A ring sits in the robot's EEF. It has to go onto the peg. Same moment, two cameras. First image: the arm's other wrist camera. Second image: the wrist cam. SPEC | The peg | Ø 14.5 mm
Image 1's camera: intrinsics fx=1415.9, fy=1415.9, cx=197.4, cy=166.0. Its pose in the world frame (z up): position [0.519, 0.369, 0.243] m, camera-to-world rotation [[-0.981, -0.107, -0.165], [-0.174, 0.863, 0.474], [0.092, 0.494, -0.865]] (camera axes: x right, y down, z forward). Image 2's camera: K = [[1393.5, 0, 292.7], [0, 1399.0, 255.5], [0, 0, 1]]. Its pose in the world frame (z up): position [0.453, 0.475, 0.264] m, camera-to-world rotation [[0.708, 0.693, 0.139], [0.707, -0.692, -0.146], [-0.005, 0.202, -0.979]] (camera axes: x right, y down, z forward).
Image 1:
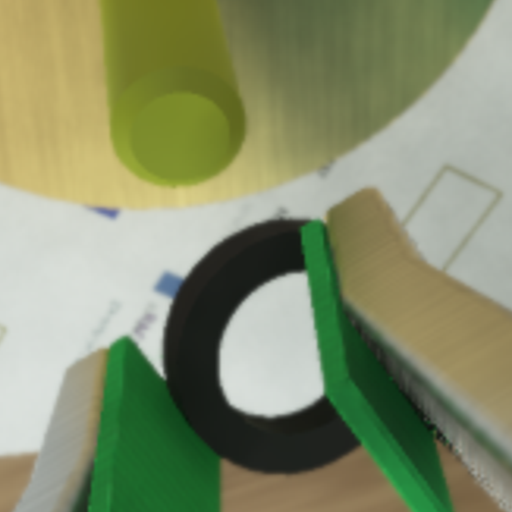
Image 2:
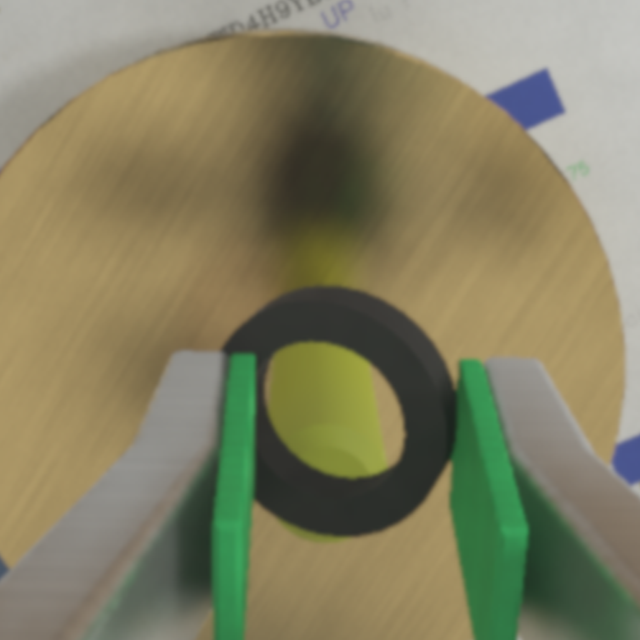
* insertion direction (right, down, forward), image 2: [0.00, -0.20, 0.98]
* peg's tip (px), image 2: (326, 490)
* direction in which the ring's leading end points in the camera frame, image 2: [0.36, -0.28, 0.89]
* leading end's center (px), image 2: (340, 402)
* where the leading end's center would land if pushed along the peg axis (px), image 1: (257, 243)
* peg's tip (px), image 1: (180, 137)
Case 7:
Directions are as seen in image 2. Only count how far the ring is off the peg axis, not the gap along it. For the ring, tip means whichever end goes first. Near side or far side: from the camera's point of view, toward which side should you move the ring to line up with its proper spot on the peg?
Far side
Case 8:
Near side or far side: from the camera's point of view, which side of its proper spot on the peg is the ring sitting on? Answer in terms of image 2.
Near side
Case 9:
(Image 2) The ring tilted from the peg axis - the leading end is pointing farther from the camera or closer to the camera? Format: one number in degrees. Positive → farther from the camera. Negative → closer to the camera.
-4.5
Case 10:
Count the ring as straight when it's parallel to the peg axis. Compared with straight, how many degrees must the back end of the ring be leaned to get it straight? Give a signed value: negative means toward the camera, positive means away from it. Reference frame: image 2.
-4.5°
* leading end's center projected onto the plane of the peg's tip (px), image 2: (335, 355)
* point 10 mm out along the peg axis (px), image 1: (188, 186)
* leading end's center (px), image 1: (279, 337)
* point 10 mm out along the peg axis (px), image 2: (328, 525)
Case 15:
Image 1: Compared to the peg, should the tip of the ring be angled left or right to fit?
Right.
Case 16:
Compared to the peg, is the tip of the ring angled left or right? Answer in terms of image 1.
Left.
